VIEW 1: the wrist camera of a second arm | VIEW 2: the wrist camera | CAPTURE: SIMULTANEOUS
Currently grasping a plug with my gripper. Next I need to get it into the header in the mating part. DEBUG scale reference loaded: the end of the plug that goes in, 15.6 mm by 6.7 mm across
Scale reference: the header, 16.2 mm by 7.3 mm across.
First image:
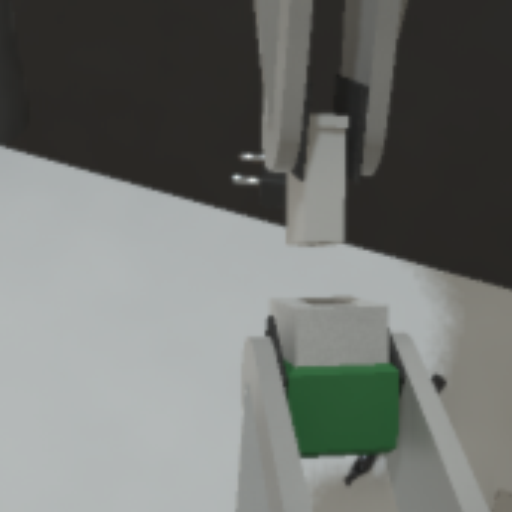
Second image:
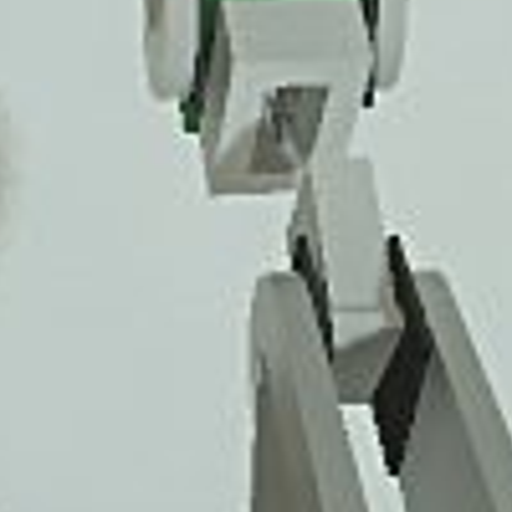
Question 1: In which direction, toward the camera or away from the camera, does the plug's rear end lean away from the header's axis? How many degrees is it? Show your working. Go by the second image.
If it were straight, the plug would be seen about 56° from end-on
It's seen about 58° from end-on
Its rear end leans 58 - 56 = 2° away from the camera, so its leading end points toward the camera
=> Away, 2°
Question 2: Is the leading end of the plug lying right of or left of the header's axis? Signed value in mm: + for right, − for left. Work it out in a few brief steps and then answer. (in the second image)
Leading end at (326,194), header at (288,130)
Gap along the axis ≈ 10.0 mm
Pushed straight in, it lands at (310,122)
Its miss has a component of 23.6 px right
Scale that way ≈ 8.83 px/mm
Offset = 23.6 / 8.83 = 2.7 mm
=> 2.7
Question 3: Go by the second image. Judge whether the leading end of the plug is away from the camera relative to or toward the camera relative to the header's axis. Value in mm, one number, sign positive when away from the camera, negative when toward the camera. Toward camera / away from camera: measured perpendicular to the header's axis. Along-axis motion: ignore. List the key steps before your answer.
The second image: leading end at (326,194), header at (288,130)
The first image: leading end at (313,245), header at (325,301)
Let g be the gap along the axis, d the offset away from the second image's camera, and s the offset to the right in the second image
s ≈ 2.7 mm
In the second image it looks 7.7 mm out along the axis: 0.81 g + 0.59 d - 0.01 s = 7.7
In the first image it looks 9.8 mm out along the axis: 1.0 g + 0.06 d - 0.04 s = 9.8
Solving: g = 9.9 mm, d = -0.6 mm
=> -0.6
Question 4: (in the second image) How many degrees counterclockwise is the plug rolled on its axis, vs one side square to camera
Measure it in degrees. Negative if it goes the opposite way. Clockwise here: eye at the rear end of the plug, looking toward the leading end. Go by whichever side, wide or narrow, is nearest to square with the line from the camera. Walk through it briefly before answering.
Across its leading end, its midline runs from (296,195) to (355,193)
Square to the camera, that would run from (295,199) to (356,189)
So it's rolled about 15° clockwise
=> -15
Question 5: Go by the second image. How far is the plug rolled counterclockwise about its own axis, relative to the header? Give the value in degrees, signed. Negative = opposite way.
0
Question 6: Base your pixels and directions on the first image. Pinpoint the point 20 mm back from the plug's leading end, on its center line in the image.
(315,130)
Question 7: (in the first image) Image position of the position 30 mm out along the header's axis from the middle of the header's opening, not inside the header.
(324,130)
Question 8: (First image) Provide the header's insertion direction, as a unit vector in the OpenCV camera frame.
[0.00, 1.00, -0.08]
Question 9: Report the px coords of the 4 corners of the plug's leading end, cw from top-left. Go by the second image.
(308,154), (370,153), (342,231), (284,232)
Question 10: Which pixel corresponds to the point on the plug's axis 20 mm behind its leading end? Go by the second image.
(350,357)
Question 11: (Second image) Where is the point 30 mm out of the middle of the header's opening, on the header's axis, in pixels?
(334,361)
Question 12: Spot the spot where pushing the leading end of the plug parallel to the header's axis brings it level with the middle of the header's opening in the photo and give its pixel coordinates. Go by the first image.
(313,302)
